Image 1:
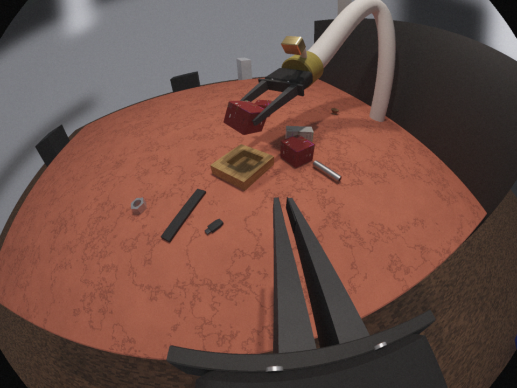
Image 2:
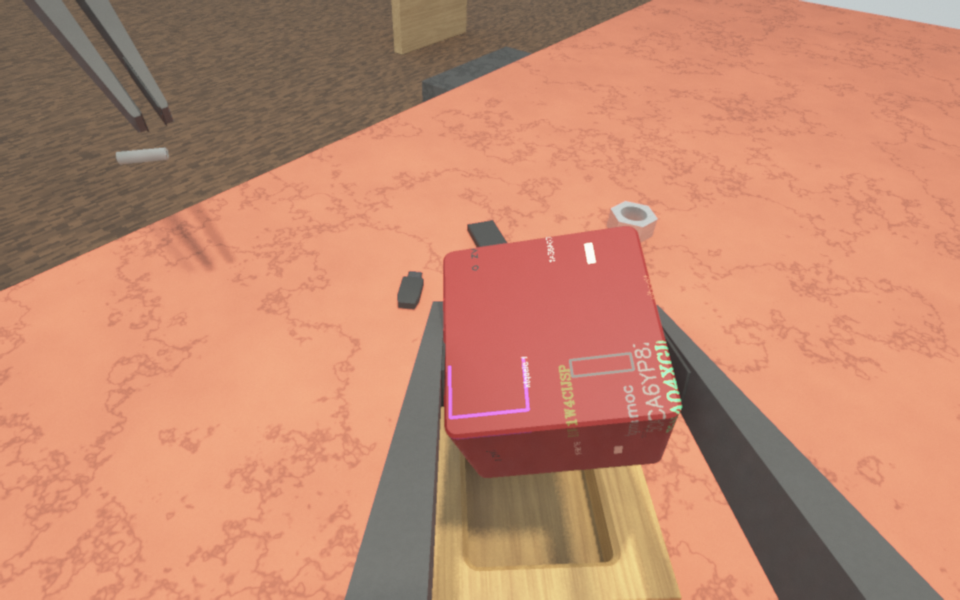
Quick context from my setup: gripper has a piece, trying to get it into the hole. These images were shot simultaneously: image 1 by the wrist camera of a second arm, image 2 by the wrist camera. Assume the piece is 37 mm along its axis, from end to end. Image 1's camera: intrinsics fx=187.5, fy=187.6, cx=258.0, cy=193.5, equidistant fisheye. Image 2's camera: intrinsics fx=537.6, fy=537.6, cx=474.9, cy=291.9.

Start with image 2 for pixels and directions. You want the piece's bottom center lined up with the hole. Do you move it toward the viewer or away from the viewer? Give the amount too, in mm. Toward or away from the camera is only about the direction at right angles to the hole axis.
away, 2.1 mm
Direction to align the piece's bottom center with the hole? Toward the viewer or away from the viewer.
away
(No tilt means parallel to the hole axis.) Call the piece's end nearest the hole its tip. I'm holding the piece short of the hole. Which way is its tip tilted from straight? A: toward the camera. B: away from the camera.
B
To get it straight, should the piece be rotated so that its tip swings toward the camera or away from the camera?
Toward the camera
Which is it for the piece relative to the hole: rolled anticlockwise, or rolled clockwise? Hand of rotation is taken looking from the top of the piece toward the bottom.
clockwise
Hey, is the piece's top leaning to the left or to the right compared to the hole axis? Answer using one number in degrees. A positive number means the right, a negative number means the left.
-8
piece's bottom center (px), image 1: [242, 126]
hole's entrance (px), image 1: [245, 159]
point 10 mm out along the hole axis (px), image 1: [244, 154]
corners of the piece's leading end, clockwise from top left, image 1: [223, 122], [242, 119], [261, 131], [243, 135]
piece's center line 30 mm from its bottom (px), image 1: [248, 109]
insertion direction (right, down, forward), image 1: [0.04, 0.69, 0.72]
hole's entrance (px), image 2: [533, 492]
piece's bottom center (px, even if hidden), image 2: [557, 384]
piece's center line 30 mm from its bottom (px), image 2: [549, 335]
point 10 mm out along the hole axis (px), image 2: [537, 477]
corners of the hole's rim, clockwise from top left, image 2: [464, 435], [586, 432], [616, 559], [469, 565]
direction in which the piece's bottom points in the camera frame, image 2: [0.19, 0.52, 0.84]
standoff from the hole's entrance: 62.9 mm
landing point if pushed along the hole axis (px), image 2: [533, 497]
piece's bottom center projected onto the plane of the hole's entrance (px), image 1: [246, 158]
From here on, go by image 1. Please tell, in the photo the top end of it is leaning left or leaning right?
right
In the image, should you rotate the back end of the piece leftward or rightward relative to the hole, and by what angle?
Leftward, 21°
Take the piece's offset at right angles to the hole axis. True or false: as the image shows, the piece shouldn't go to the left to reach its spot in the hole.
False
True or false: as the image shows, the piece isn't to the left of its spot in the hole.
True
